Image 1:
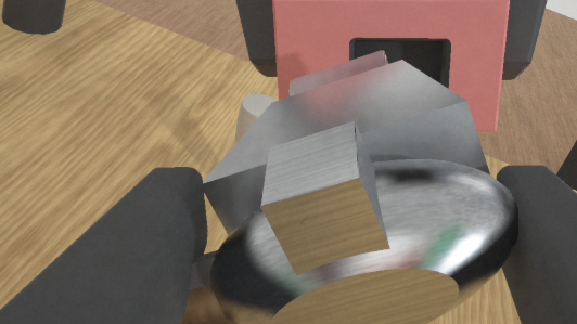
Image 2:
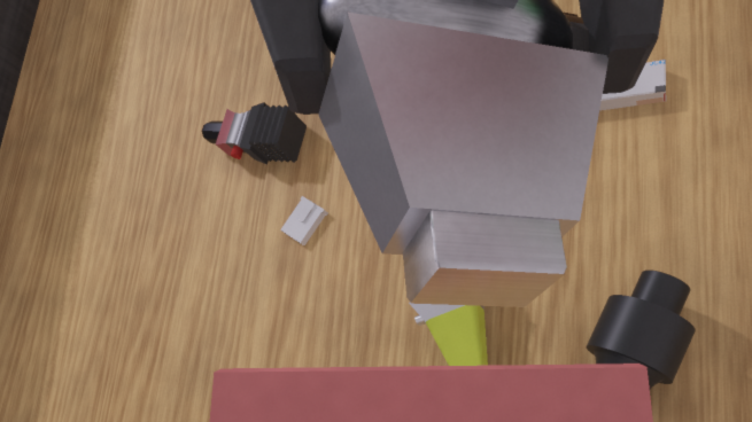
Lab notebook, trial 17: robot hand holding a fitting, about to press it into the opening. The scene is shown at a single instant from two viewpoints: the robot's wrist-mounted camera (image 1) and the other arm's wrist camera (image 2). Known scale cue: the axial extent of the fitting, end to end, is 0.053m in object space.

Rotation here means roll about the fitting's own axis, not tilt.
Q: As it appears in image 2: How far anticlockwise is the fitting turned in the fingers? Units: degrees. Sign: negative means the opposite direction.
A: -19.1

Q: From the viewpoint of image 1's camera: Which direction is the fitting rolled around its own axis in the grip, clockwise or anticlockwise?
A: anticlockwise

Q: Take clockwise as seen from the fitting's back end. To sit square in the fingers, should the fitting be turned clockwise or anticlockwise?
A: clockwise

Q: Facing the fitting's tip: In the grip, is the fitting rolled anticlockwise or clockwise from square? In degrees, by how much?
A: clockwise, 19.1 deg
